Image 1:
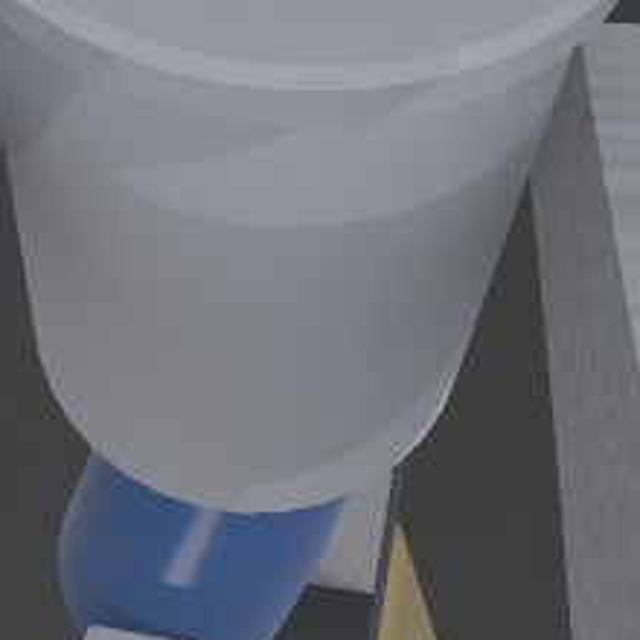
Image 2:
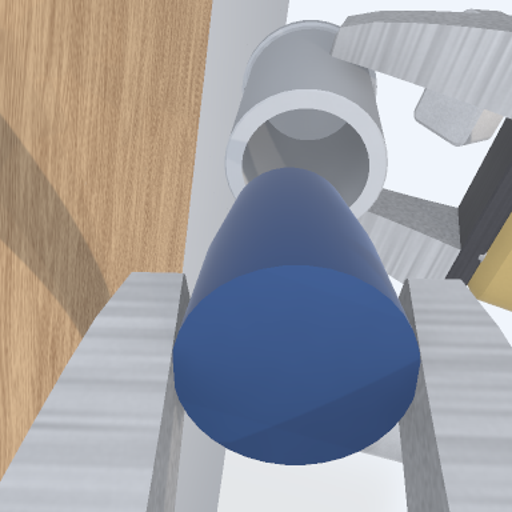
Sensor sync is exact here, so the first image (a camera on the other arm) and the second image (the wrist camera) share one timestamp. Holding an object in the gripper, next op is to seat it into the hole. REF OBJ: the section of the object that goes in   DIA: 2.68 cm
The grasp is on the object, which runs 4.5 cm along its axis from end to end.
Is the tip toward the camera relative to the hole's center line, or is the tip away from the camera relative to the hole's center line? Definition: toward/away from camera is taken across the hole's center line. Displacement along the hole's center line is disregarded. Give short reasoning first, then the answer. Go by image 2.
Image 2: tip at [288, 223], hole at [304, 169]
Image 1: tip at [264, 383], hole at [248, 299]
Let g be the gap along the axis, d the offset away from image 2's camera, and s the offset to the right in image 2
s ≈ -2.5 mm
In image 2 it looks 10.0 mm out along the axis: 0.46 g + 0.89 d + 0.02 s = 10.0
In image 1 it looks 2.2 mm across the axis (right is positive): 0.99 d - 0.15 s = 2.2
Solving: g = 18.3 mm, d = 1.8 mm
Answer: Away
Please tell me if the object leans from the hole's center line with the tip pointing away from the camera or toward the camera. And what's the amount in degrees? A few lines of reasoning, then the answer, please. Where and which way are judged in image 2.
If it were straight, the object would be seen about 33° from end-on
It's seen about 23° from end-on
Its tail end leans 33 - 23 = 10° toward the camera, so its tip points away from the camera
Answer: Away, 10°
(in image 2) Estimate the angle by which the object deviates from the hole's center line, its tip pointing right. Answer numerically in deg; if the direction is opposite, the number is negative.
-3
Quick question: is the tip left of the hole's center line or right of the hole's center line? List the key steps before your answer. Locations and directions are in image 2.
Tip at [288, 223], hole at [304, 169]
Gap along the axis ≈ 18.4 mm
Pushed straight in, it lands at [292, 176]
Its miss has a component of 11.7 px left
Scale that way ≈ 4.7 px/mm
Offset = 11.7 / 4.7 = 2.5 mm
Answer: Left
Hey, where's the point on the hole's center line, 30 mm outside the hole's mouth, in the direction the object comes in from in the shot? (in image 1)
[234, 456]
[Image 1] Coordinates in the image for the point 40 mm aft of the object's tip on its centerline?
[183, 542]
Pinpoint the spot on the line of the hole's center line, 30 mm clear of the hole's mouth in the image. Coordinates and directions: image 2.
[300, 252]
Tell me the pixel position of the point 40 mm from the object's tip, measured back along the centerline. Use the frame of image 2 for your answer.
[293, 350]
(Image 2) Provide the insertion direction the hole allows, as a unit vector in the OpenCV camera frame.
[0.09, -0.59, 0.80]
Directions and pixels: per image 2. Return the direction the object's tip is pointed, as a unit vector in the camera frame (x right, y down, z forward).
[0.04, -0.44, 0.90]
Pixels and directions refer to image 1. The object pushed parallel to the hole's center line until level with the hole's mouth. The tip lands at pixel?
[277, 279]
